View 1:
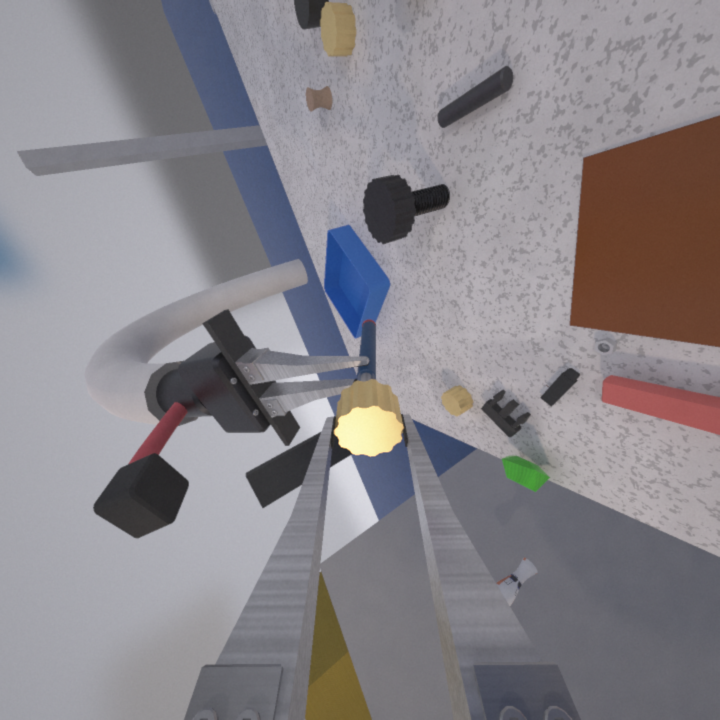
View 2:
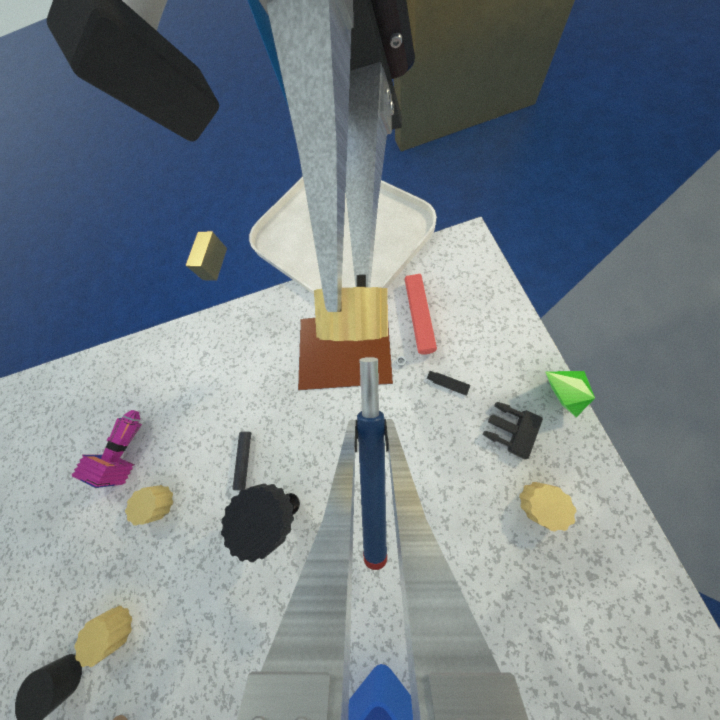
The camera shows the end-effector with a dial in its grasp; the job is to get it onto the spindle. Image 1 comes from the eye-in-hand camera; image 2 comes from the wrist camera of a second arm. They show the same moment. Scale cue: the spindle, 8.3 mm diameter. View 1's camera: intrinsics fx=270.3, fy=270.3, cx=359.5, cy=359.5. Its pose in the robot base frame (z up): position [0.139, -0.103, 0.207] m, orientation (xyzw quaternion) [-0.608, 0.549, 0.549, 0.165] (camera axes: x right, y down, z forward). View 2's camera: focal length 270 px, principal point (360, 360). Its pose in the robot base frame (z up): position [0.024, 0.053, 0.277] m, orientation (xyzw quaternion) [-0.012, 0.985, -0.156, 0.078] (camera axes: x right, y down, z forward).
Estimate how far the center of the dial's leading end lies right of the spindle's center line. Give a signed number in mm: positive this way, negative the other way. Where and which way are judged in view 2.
-7.1

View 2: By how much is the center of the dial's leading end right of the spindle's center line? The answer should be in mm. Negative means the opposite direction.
-7.1

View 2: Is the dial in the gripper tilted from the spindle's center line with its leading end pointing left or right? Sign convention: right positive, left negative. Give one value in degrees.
-1.0

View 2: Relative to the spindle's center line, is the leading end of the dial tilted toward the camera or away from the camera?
toward

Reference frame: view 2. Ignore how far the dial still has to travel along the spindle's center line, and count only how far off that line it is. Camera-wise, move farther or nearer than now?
Nearer

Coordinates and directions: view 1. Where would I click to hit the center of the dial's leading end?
(368, 404)

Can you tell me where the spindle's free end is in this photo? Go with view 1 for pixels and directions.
(364, 403)

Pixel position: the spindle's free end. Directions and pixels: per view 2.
(368, 359)

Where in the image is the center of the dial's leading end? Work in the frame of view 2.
(352, 336)

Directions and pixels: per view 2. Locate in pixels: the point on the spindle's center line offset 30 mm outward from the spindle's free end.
(366, 291)

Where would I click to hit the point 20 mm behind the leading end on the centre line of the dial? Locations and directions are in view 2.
(351, 291)

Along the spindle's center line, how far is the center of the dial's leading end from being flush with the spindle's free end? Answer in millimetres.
10.3 mm

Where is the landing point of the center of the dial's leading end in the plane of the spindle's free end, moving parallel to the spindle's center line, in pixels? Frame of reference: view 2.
(353, 357)

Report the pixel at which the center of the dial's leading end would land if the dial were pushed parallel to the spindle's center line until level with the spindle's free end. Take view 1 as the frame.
(368, 392)
